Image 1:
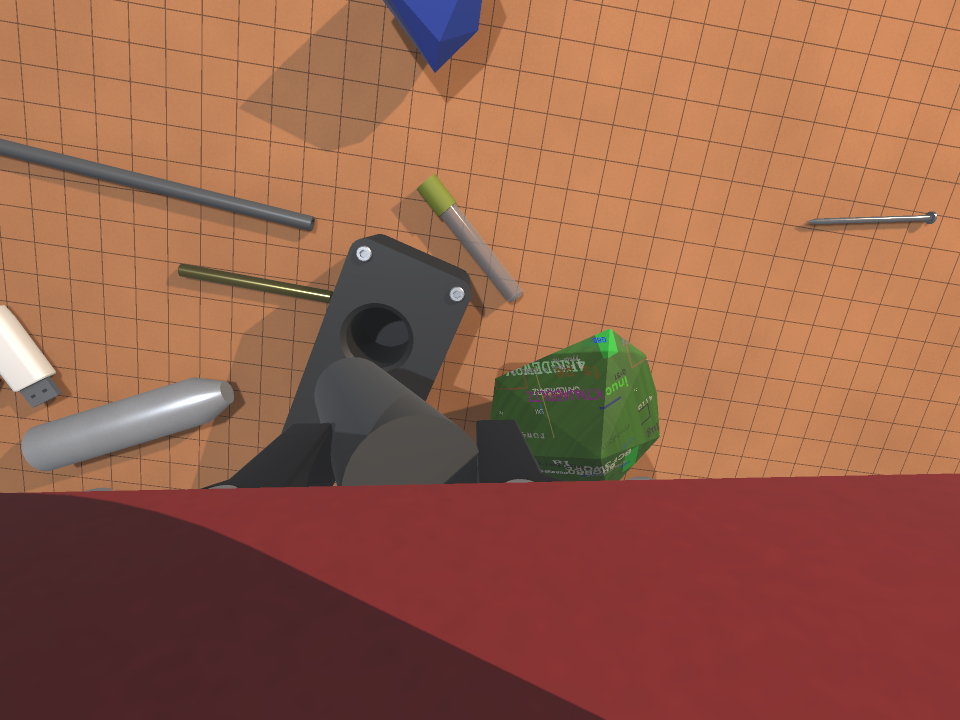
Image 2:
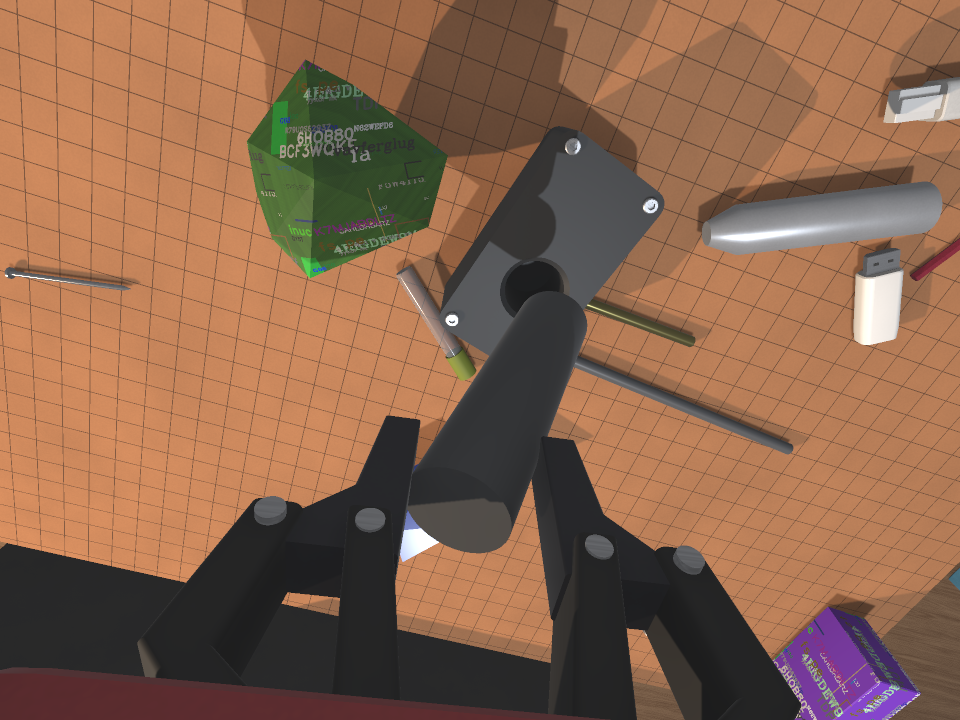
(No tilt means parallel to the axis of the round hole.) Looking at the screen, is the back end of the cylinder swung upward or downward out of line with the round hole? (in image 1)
upward

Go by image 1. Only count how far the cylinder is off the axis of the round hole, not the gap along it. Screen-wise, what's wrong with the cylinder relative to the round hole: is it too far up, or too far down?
It's too far down on the screen.

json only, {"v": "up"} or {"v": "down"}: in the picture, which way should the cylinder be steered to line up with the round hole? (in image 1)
{"v": "up"}

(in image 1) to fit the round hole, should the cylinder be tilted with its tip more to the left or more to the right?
right

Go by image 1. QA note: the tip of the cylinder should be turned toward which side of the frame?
Right
